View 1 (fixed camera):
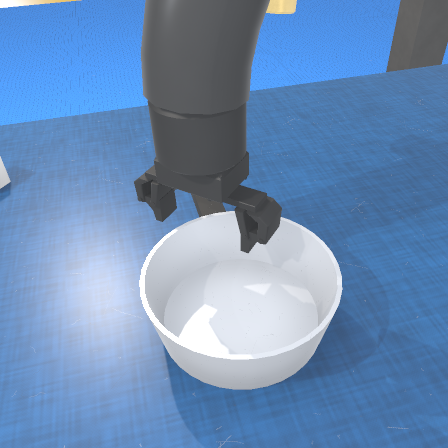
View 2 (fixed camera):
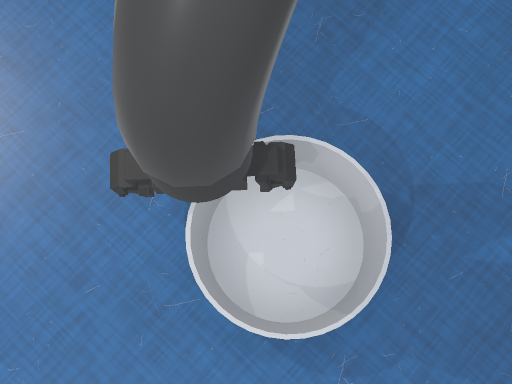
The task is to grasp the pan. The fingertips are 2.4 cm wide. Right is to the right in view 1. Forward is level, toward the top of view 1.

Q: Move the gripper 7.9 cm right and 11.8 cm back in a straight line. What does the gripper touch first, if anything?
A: The pan
